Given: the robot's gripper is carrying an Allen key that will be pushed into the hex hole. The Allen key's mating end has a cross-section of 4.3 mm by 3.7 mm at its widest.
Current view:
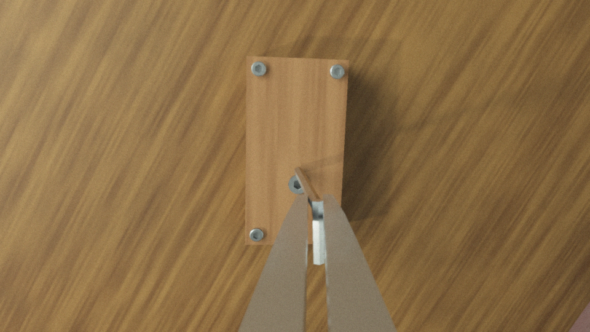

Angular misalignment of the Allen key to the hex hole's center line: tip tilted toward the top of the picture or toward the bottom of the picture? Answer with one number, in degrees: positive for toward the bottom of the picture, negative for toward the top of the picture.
0
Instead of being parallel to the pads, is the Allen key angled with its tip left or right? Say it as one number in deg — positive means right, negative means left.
-9
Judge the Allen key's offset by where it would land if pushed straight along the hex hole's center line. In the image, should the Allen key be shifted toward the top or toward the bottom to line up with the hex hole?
Toward the bottom
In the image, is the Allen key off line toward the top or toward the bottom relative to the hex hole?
Toward the top
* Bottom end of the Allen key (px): (298, 170)
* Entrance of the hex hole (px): (298, 184)
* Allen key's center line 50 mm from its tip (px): (313, 199)
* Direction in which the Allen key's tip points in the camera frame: [-0.10, -0.20, 0.98]
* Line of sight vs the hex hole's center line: 15°
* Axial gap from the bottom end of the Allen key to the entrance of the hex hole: 0.1 mm
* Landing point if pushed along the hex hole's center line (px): (298, 170)
